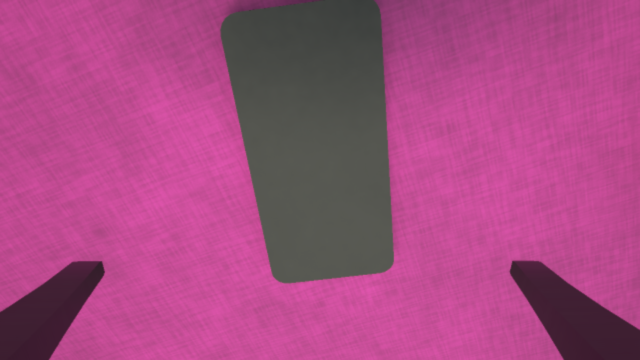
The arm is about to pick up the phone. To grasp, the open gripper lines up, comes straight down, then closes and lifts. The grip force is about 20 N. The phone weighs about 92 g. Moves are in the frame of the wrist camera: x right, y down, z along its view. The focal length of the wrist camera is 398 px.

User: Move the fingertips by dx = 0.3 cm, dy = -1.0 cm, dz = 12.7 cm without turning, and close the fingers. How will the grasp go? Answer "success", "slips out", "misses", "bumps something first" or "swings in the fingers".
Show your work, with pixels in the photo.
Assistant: Open fingertips: (226, 202) and (411, 203)
Their height above the table: 0.5 cm
Way in: clear.
The fingers overlap it by 0.5 cm from their tips.
Width at the pads: 7.6 cm
Once gripped, the pads press on it about 5° from head-on.
Weight: about 92 g
Center of mass: (318, 159), 2.8 cm horizontally from the middle of where it's gripped
The pads can hold that.
Answer: success
